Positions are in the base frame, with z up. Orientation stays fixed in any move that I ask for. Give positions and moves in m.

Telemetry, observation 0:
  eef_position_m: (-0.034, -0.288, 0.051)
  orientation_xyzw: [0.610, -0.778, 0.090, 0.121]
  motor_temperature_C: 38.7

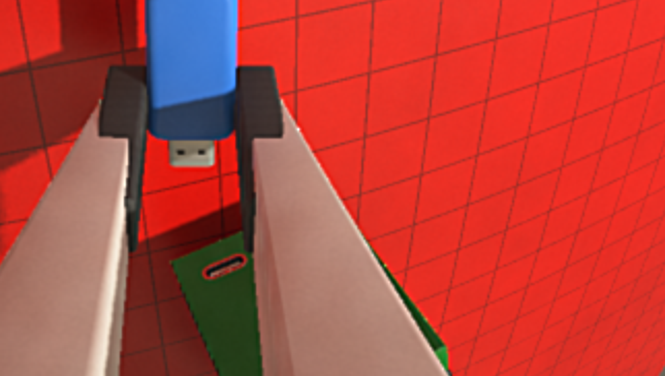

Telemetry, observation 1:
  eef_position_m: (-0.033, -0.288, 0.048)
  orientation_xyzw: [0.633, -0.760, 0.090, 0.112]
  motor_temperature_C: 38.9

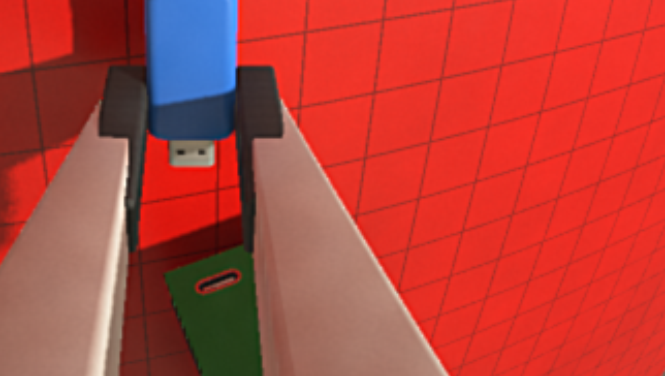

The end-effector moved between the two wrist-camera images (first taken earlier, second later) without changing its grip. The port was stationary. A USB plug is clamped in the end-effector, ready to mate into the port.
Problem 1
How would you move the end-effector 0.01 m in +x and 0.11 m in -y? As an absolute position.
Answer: (-0.023, -0.398, 0.048)
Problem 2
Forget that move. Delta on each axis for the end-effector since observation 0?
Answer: (0.001, 0.000, -0.003)
